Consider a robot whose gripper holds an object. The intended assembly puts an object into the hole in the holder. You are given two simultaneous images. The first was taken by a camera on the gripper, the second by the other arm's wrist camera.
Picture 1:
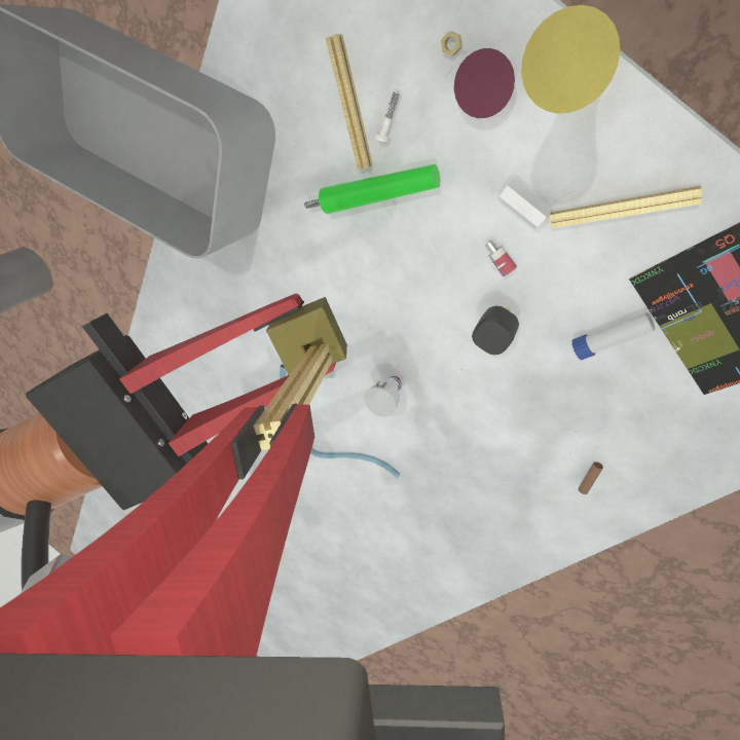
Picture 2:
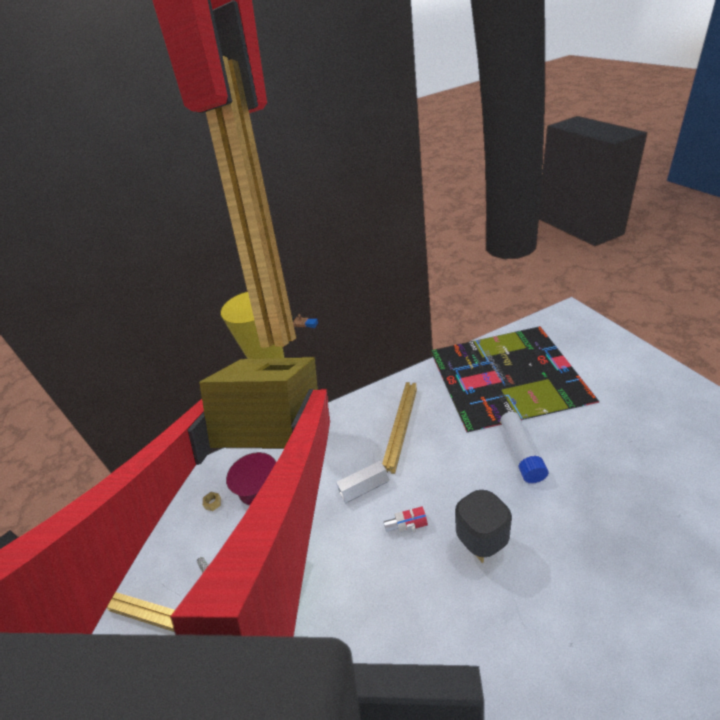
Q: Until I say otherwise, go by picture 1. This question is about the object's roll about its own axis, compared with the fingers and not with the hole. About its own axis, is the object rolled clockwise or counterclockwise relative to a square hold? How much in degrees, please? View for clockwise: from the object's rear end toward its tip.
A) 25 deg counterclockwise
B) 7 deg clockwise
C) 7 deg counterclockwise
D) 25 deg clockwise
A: C
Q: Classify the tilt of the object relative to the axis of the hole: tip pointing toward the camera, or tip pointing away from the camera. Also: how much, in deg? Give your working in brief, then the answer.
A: Tip at (321, 353)
50 mm back along its center line: (299, 388)
If it were straight, that would be at (313, 391)
The difference has a component of 0.0 px toward the camera
At about 2.06 px/mm, that's 0.0 / 2.06 = 0.0 mm
Its rear end leans asin(0.0 / 50) = 0° that way
Answer: 0 deg
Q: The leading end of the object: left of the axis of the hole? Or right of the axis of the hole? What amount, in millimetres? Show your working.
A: Tip at (321, 353), hole at (316, 351)
Gap along the axis ≈ 8.3 mm
Pushed straight in, it lands at (322, 348)
Its miss has a component of 5.5 px right
Scale that way ≈ 1.82 px/mm
Offset = 5.5 / 1.82 = 3.0 mm
Answer: Right, 3.0 mm
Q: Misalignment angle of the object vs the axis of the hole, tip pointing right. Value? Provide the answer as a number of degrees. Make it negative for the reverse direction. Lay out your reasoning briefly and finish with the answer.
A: Tip at (321, 353)
50 mm back along its center line: (299, 388)
If it were straight, that would be at (313, 391)
The difference has a component of 14.1 px left
At about 2.28 px/mm, that's 14.1 / 2.28 = 6.2 mm
Its rear end leans asin(6.2 / 50) = 7° that way, so its tip points right
Answer: 7
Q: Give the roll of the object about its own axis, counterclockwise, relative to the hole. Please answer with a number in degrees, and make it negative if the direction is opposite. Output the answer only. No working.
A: -9
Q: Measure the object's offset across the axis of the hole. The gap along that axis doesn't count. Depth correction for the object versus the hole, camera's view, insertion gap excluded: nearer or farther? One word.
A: farther
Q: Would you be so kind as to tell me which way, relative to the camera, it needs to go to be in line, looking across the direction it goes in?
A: Away from the camera
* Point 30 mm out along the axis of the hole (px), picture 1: (311, 371)
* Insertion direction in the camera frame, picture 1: [-0.02, -0.37, 0.93]
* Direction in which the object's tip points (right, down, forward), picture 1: [0.10, -0.34, 0.94]
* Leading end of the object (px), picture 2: (278, 342)
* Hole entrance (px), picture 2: (277, 366)
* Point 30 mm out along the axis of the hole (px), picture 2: (269, 286)
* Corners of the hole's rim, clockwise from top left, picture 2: (258, 370), (269, 363), (296, 362), (286, 369)
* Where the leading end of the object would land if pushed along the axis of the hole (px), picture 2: (281, 363)
